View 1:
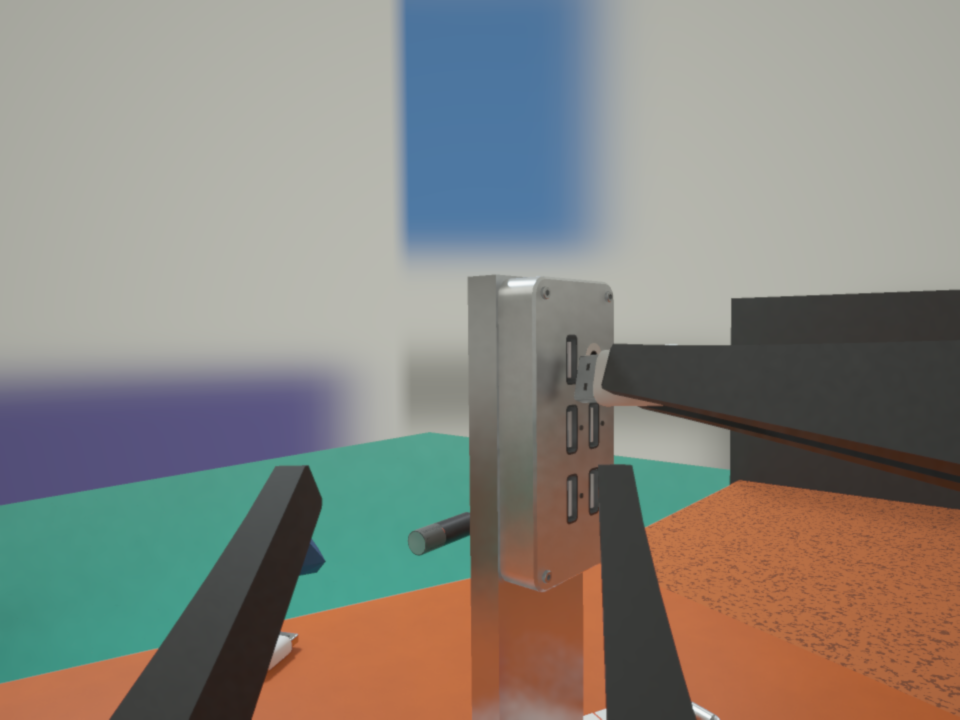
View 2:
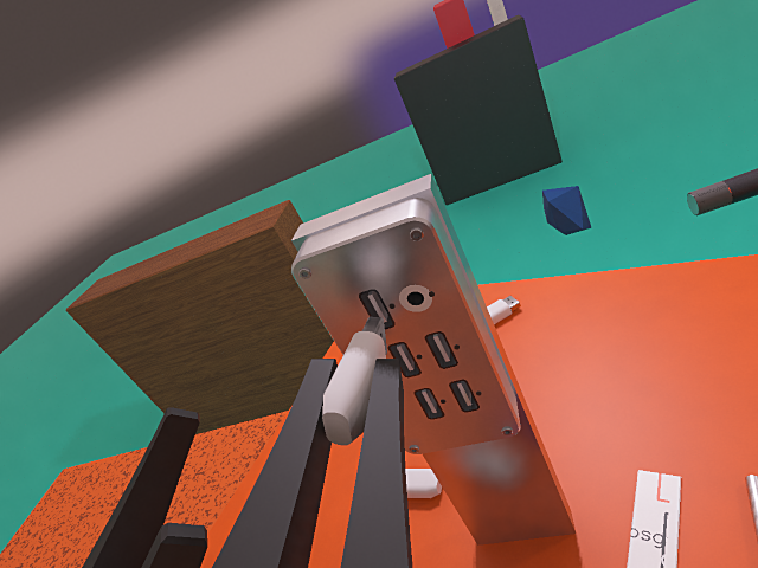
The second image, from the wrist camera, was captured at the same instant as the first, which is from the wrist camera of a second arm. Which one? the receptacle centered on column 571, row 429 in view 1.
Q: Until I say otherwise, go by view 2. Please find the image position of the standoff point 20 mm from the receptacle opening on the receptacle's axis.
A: (400, 401)
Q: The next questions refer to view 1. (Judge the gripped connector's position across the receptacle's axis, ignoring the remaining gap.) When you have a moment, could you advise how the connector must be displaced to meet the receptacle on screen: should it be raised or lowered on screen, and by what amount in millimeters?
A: Lowered, 17.2 mm
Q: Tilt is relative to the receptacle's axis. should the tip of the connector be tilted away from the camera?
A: no
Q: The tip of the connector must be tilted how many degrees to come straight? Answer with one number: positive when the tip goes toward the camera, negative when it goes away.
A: +7°
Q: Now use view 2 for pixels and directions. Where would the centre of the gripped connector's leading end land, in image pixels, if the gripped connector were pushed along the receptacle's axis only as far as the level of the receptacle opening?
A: (379, 325)
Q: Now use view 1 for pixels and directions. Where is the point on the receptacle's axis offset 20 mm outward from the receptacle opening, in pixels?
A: (623, 435)
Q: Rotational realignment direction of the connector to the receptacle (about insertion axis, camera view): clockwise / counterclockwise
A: counterclockwise
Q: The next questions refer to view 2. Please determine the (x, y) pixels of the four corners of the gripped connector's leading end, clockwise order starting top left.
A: (368, 316), (383, 317), (387, 353), (373, 352)
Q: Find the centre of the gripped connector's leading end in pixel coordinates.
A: (378, 335)
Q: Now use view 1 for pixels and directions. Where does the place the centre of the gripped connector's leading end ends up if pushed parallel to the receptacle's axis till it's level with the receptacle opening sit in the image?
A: (568, 378)
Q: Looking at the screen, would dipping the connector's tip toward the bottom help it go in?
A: No
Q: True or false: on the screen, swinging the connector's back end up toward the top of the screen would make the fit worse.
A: True
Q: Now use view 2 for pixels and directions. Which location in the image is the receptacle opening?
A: (404, 360)
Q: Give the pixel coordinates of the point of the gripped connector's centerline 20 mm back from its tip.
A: (361, 374)
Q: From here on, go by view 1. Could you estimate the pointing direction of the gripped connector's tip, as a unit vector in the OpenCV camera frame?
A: [-0.66, 0.06, 0.74]
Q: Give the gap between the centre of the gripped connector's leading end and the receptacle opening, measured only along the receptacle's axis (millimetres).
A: 5.1 mm
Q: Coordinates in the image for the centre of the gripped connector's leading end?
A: (581, 379)
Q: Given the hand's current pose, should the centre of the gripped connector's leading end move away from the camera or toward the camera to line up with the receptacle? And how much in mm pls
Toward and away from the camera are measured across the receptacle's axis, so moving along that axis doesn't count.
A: away, 4.2 mm
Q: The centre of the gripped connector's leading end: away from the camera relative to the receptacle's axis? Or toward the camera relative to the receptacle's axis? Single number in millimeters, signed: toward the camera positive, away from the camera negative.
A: 4.2
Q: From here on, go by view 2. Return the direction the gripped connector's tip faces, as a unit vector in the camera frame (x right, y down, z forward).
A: [0.26, -0.51, 0.82]
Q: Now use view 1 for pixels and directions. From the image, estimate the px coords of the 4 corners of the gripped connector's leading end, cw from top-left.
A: (579, 355), (589, 359), (583, 403), (573, 399)
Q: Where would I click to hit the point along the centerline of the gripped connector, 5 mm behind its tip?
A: (593, 378)
